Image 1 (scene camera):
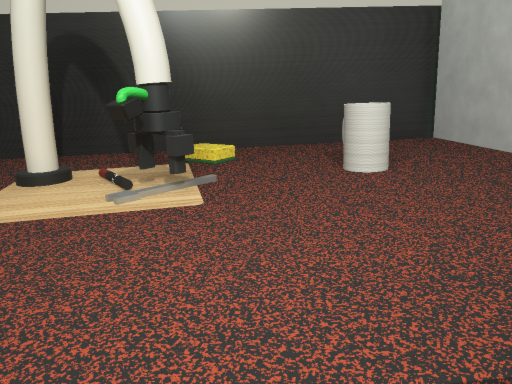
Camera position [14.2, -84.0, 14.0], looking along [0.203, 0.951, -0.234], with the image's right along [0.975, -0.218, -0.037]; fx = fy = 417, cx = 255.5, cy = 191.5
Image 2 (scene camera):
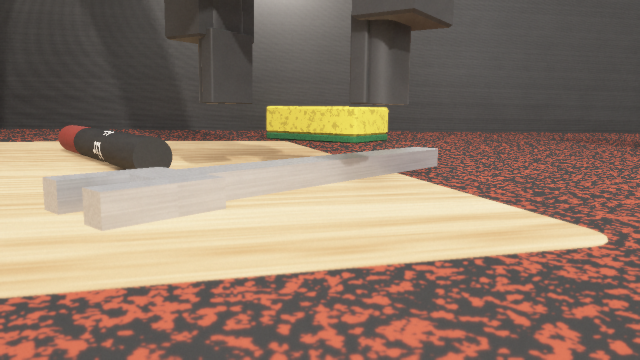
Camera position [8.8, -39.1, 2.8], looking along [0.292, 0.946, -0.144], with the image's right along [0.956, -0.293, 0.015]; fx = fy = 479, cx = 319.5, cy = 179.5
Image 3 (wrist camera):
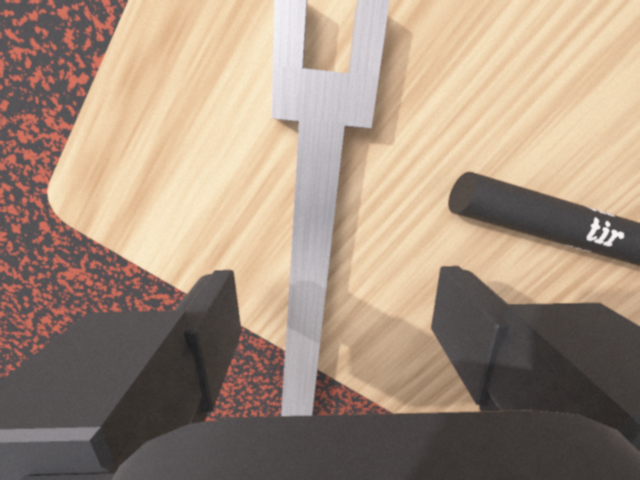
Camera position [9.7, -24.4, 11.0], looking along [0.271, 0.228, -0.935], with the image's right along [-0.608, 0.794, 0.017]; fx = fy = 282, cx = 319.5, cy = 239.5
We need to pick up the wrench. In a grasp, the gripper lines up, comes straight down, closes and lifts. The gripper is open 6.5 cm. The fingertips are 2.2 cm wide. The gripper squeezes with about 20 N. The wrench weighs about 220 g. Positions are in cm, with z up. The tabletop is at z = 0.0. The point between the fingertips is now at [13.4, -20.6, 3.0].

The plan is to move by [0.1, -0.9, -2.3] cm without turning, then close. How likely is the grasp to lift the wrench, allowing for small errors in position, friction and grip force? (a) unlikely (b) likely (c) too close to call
c

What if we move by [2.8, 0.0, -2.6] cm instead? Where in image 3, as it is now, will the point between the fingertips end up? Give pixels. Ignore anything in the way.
[292, 312]

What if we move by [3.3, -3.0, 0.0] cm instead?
[206, 320]
